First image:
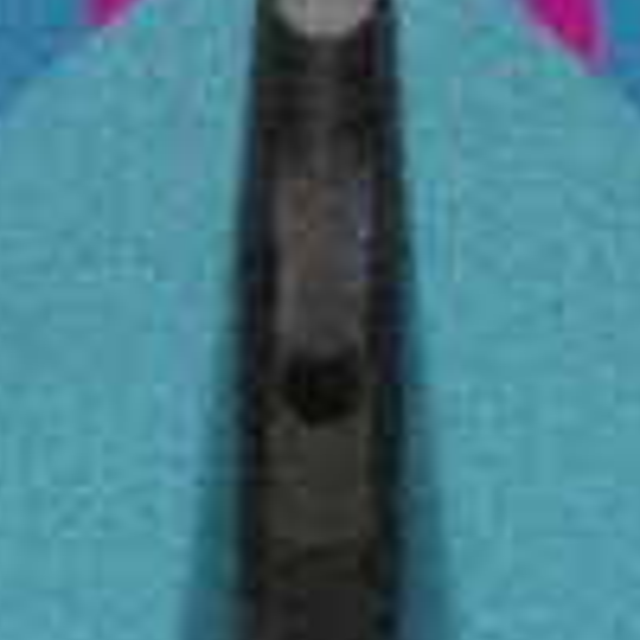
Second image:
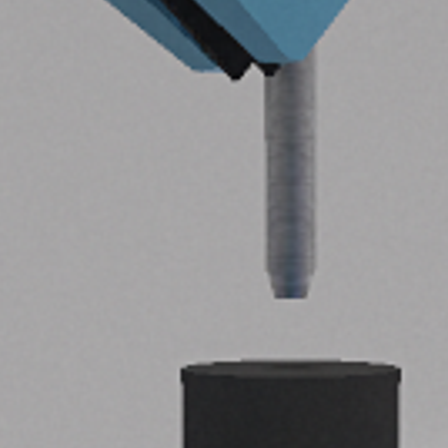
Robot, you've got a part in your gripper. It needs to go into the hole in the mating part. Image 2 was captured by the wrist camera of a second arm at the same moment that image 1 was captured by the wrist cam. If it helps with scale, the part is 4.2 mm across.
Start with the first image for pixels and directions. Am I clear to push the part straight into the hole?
Yes. It's lined up and straight, so push it straight in.
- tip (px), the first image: (321, 336)
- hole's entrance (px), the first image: (321, 381)
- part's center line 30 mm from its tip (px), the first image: (324, 46)
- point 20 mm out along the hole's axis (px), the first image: (322, 209)
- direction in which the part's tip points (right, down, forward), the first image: [0.01, 0.55, 0.84]
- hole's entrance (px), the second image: (290, 367)
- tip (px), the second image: (290, 298)
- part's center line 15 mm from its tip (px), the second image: (290, 111)
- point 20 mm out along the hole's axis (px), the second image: (290, 121)
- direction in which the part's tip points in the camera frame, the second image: [0.00, 0.98, 0.19]
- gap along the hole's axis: 0.58 cm
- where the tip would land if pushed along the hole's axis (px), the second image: (290, 367)
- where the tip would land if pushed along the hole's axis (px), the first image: (321, 382)
